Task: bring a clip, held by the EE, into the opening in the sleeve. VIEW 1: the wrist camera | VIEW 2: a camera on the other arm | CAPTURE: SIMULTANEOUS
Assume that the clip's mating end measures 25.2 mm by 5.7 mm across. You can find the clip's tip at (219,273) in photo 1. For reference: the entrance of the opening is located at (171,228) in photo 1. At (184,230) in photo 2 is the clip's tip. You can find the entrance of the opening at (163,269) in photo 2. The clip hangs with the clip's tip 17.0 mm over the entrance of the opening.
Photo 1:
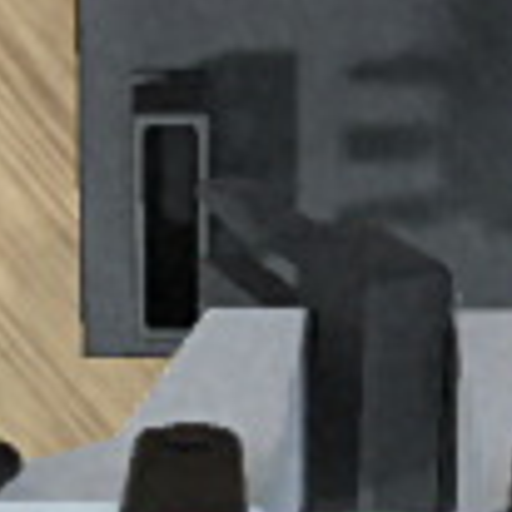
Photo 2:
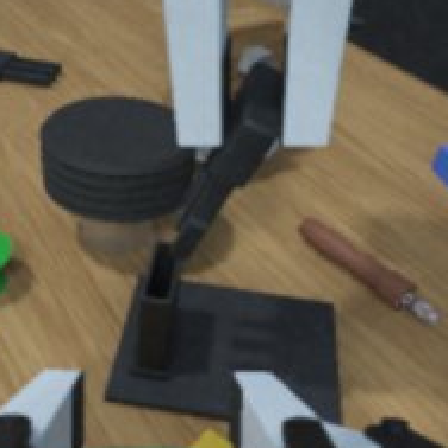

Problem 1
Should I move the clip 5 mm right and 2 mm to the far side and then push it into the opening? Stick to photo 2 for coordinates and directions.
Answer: No. That move goes the wrong way. Tilt the clip's rear end 19° left and 7° to the far side, pivoting on its tip. Shift the clip 5 mm left and 2 mm to the far side. Then push it straight in.
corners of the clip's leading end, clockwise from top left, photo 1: (197,180), (244,176), (241,363), (195,369)
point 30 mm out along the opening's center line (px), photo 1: (176,284)
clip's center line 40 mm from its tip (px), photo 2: (254,114)
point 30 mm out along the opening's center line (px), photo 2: (170,183)
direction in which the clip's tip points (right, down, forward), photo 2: [-0.38, 0.55, 0.74]
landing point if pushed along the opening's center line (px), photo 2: (179,276)
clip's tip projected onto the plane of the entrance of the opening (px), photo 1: (213,243)

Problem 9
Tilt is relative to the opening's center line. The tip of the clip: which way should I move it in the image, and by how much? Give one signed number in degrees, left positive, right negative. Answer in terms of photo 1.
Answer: -19°
